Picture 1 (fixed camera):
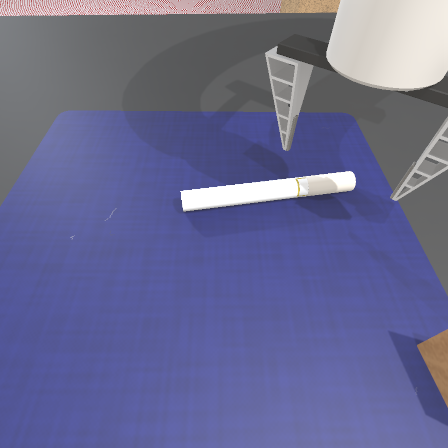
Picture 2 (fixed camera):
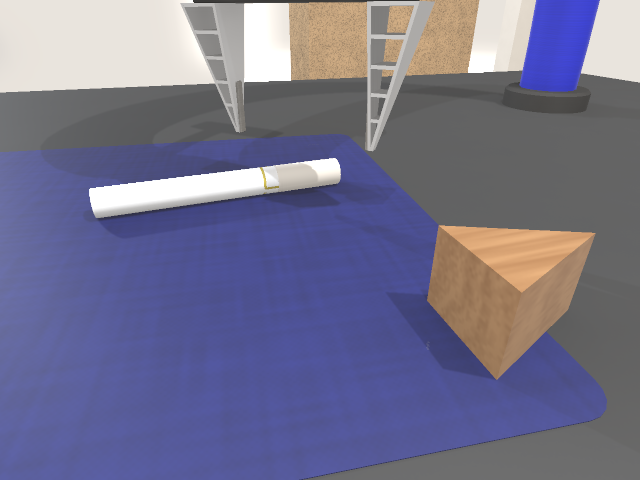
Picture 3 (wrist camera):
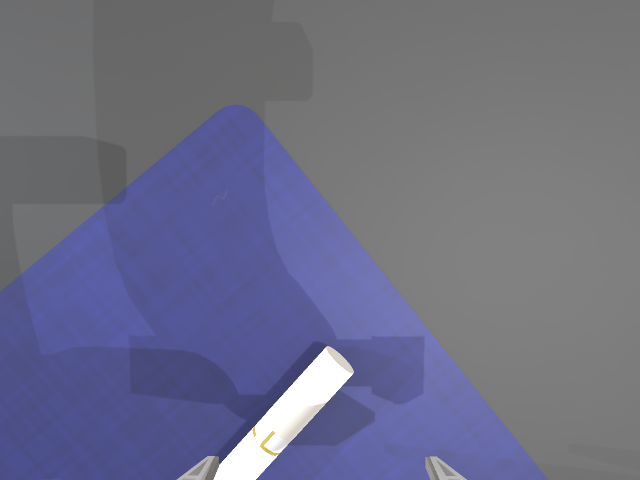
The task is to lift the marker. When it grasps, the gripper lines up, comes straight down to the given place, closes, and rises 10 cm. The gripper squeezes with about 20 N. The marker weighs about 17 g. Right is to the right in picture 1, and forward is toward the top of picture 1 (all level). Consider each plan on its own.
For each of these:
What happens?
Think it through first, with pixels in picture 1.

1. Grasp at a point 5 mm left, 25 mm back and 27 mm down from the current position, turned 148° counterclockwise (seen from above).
Open fingertips: (299, 186) and (357, 265)
Their height above the table: 8 mm
Way in: a finger hits the marker at (300, 179).
Answer: A finger hits the marker on the way in.

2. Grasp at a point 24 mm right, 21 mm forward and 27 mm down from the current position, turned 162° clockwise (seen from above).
Open fingertips: (302, 168) and (397, 191)
Their height above the table: 7 mm
Way in: clear.
The fingers overlap it by 9 mm from their tips.
They meet a corner or a slope.
That's too steep for friction to hold.
Answer: It slips out as the fingers close.

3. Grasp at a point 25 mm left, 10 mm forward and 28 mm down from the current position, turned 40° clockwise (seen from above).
Open fingertips: (276, 159) and (310, 226)
Their height above the table: 6 mm
Way in: clear.
The fingers overlap it by 10 mm from their tips.
Width at the pads: 15 mm
Once gripped, the pads press on it head-on.
Weight: about 17 g
Center of mass: (269, 190), 19 mm horizontally from the middle of where it's gripped
The pads can hold that.
Answer: It's held firmly, and lifts cleanly.
